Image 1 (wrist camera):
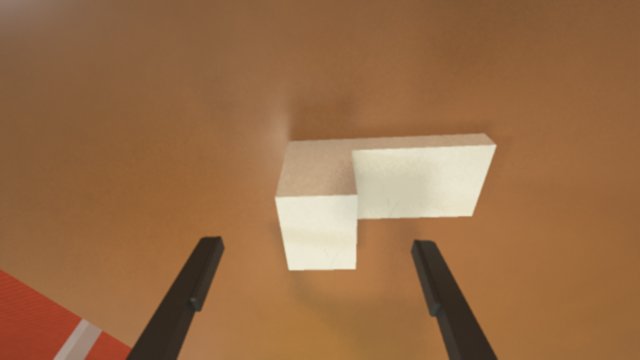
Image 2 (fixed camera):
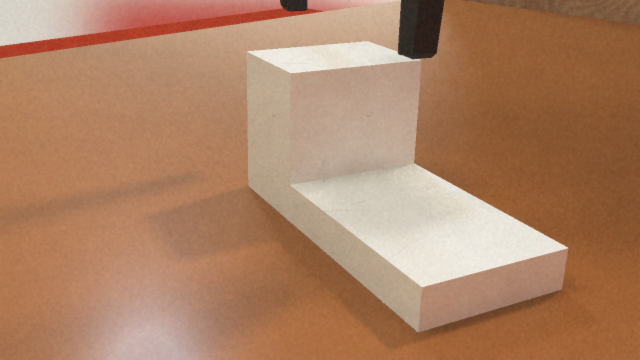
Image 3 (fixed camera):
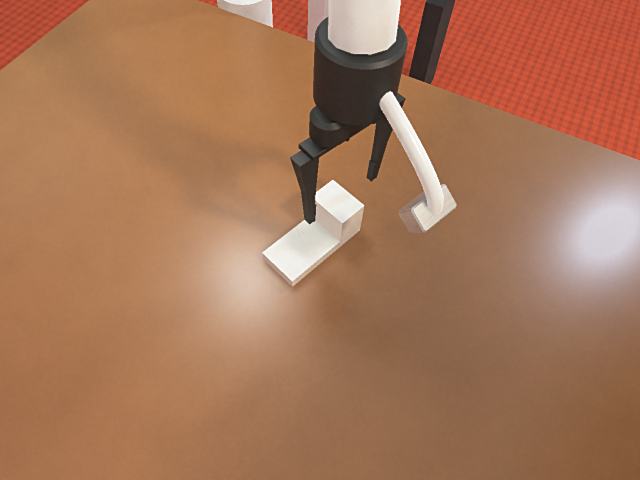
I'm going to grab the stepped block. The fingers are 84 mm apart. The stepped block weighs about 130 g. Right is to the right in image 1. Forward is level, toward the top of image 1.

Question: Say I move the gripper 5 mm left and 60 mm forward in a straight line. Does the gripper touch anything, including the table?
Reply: No
